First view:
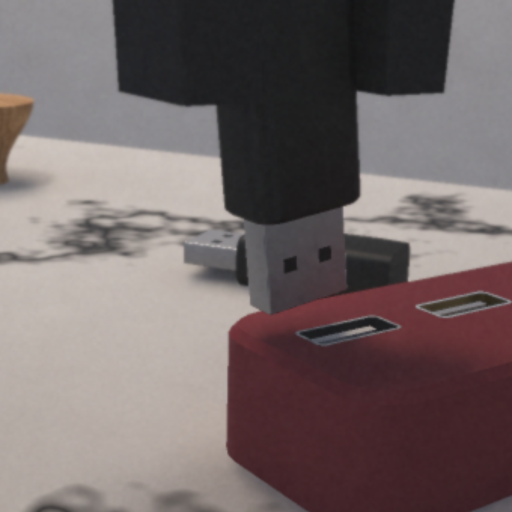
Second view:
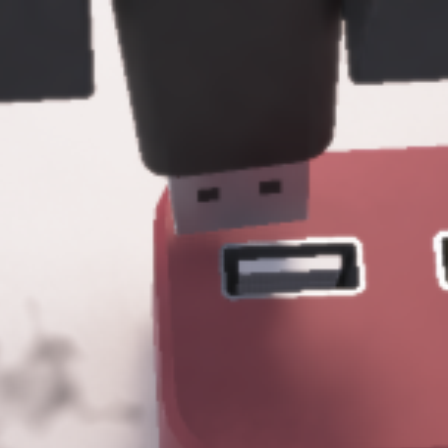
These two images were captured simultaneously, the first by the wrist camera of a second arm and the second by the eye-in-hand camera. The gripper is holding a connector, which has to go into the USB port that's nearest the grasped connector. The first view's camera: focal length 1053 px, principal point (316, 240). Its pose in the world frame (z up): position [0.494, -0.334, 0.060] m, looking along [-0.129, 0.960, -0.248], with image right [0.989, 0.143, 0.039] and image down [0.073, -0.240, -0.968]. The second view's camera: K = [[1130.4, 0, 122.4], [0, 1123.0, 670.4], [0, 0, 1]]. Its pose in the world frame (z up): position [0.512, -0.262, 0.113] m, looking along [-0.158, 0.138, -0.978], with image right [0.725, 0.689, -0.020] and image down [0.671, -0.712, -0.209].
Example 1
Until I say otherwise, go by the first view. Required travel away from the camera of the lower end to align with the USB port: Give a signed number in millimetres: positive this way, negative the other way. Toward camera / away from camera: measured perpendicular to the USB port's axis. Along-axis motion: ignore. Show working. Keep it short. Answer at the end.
The first view: lower end at (299, 298), USB port at (349, 330)
The second view: lower end at (239, 207), USB port at (291, 268)
Let g be the gap along the axis, d the offset away from the first view's camera, and s the offset to the right in the first view
s ≈ -6.4 mm
In the first view it looks 3.6 mm out along the axis: 0.94 g + 0.33 d + 0.01 s = 3.6
In the second view it looks 4.3 mm out along the axis: 0.54 g + 0.78 d - 0.33 s = 4.3
Solving: g = 3.8 mm, d = 0.1 mm
So: -0.1
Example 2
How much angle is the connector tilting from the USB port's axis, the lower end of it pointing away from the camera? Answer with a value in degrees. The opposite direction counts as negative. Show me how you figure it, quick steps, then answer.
Lower end at (299, 298)
30 mm back along its center line: (284, 56)
If it were straight, that would be at (308, 54)
The difference has a component of 1.7 px toward the camera
At about 0.74 px/mm, that's 1.7 / 0.74 = 2.3 mm
Its rear end leans asin(2.3 / 30) = 4° that way, so its lower end points away from the camera
So: 4
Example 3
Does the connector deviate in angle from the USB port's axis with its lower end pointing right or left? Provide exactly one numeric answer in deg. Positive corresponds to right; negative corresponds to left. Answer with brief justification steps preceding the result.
Lower end at (299, 298)
30 mm back along its center line: (284, 56)
If it were straight, that would be at (308, 54)
The difference has a component of 23.3 px left
At about 8.59 px/mm, that's 23.3 / 8.59 = 2.7 mm
Its rear end leans asin(2.7 / 30) = 5° that way, so its lower end points right
So: 5
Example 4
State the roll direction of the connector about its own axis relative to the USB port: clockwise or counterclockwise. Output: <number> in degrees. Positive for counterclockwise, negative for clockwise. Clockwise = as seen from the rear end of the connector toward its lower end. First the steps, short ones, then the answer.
Across its lower end, its midline runs from (259, 311) to (336, 285)
Matched to the USB port, that would run from (259, 311) to (336, 285)
So it's rolled about 0°
So: 0
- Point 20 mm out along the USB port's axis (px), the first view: (356, 172)
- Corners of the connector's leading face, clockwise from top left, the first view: (249, 306), (325, 281), (348, 290), (270, 316)
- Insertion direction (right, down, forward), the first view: [-0.04, 0.97, 0.25]
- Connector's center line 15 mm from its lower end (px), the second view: (232, 93)
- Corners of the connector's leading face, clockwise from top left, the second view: (173, 193), (304, 177), (308, 221), (175, 237)
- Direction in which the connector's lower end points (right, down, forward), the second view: [0.14, 0.20, 0.97]
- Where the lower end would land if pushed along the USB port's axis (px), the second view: (236, 232)
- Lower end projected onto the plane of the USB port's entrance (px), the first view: (298, 327)
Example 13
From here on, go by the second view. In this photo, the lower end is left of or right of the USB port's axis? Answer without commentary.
Left
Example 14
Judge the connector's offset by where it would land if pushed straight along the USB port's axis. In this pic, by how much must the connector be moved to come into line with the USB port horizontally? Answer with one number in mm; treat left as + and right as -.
-5.7 mm
